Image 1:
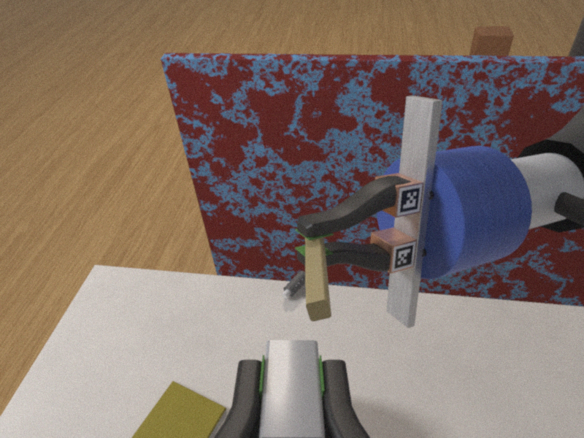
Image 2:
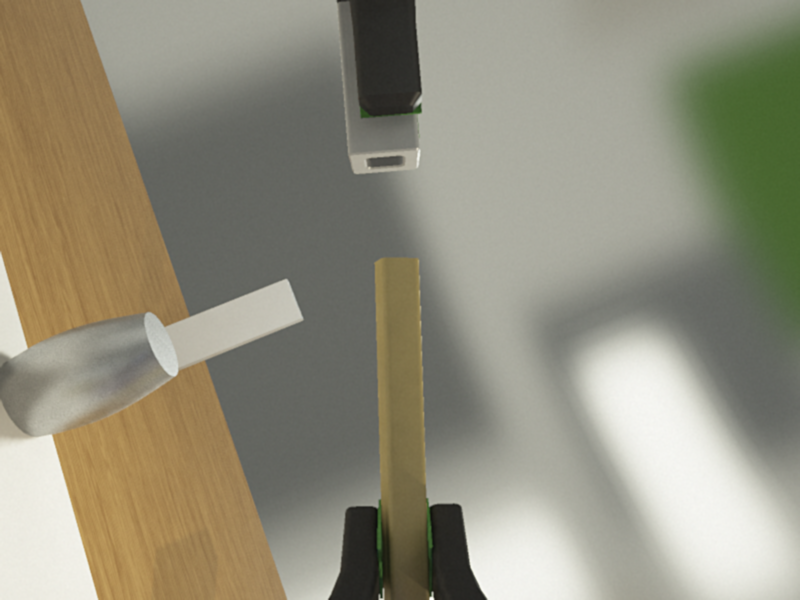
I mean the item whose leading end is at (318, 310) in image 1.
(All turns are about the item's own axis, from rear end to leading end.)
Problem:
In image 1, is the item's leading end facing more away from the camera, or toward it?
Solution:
Toward

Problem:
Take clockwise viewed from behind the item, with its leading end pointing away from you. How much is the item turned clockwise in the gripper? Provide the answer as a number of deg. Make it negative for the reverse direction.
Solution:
16

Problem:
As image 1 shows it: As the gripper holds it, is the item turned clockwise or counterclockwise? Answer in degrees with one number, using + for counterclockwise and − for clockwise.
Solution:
16
